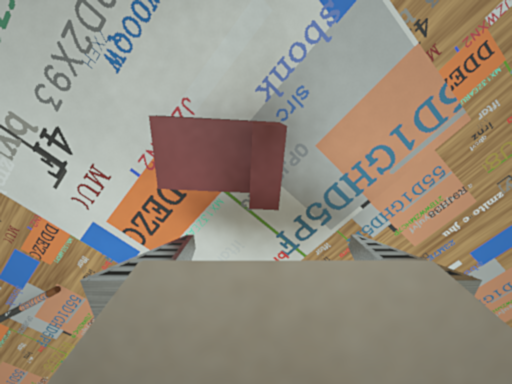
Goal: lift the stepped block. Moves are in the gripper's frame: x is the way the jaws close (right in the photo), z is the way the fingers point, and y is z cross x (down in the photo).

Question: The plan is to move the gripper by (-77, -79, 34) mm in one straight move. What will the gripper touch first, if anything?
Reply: The stepped block

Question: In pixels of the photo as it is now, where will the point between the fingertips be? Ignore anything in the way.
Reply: (142, 96)

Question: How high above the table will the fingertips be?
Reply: 23 mm

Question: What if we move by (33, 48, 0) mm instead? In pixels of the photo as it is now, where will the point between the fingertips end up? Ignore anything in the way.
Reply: (319, 301)

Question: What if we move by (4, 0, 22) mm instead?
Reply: (276, 222)

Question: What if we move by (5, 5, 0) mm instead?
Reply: (281, 248)

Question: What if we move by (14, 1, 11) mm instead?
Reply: (292, 233)

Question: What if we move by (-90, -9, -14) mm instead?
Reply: (97, 241)

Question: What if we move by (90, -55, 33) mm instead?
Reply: (412, 138)

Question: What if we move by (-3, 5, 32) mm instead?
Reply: (265, 222)

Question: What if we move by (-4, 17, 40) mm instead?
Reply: (262, 229)
